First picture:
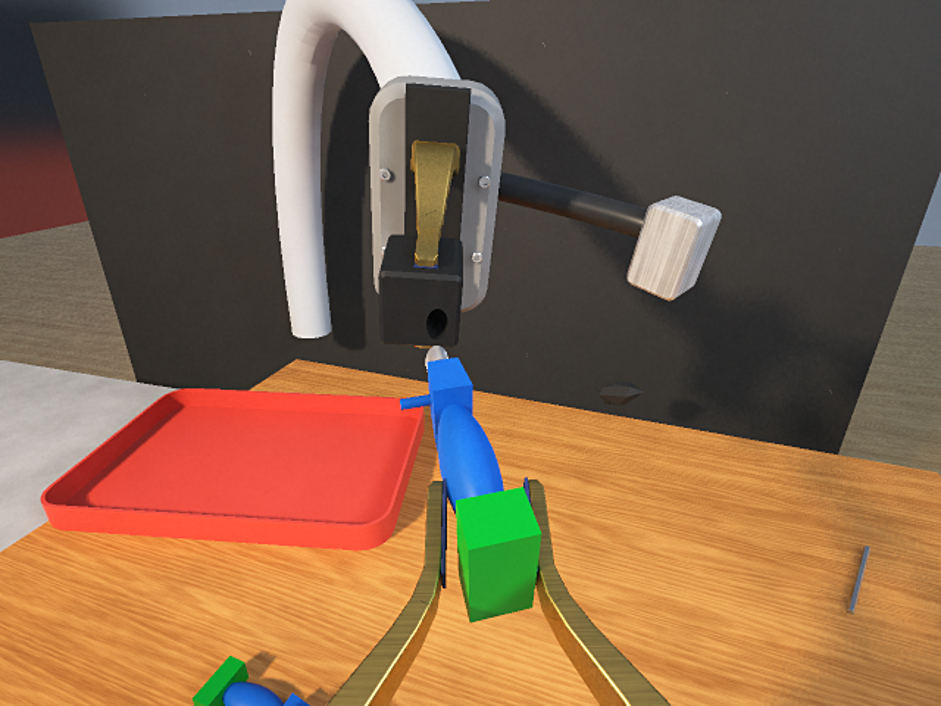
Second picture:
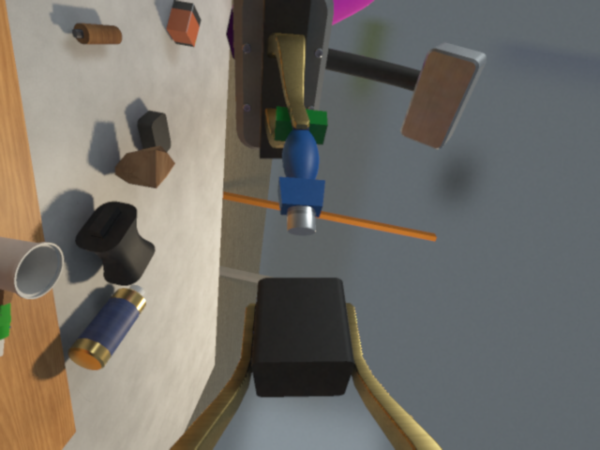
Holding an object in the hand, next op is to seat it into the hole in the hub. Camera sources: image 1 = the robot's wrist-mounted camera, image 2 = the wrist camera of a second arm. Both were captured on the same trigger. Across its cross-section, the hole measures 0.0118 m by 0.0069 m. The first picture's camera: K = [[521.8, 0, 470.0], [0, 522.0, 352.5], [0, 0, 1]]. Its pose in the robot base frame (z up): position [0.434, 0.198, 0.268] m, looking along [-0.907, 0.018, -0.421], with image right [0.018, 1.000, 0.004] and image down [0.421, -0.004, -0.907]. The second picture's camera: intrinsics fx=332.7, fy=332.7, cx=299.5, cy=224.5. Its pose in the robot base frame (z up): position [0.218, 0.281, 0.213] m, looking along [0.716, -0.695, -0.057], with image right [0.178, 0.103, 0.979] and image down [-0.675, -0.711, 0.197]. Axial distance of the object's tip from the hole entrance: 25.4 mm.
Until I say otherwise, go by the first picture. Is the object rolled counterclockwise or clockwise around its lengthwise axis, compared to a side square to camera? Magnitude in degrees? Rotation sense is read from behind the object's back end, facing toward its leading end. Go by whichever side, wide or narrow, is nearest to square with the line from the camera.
10 degrees clockwise

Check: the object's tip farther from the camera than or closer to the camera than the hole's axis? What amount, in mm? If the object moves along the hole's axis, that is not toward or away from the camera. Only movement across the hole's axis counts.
5.1 mm closer

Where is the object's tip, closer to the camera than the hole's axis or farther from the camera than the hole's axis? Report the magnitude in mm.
5.1 mm closer

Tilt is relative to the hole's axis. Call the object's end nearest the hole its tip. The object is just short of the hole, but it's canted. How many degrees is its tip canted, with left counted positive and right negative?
+12°

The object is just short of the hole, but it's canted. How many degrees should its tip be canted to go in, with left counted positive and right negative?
-12°

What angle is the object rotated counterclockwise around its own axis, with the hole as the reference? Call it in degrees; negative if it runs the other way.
5

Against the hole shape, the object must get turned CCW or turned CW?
CW
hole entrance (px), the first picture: (437, 324)
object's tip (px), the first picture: (436, 361)
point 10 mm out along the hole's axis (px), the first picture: (436, 343)
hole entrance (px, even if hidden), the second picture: (288, 288)
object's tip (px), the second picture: (301, 231)
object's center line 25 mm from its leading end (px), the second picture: (300, 181)
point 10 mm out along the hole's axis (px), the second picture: (288, 264)
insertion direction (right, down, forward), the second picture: [0.03, 0.70, -0.71]
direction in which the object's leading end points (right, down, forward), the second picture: [0.01, 0.84, -0.55]
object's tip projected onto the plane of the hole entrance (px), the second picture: (303, 287)
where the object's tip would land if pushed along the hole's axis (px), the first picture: (439, 311)

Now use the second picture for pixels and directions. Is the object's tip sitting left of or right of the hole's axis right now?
right

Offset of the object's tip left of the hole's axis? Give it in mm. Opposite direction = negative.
-5.1

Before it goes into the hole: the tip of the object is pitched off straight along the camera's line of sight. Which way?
Away from the lens

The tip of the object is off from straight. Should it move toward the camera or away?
toward
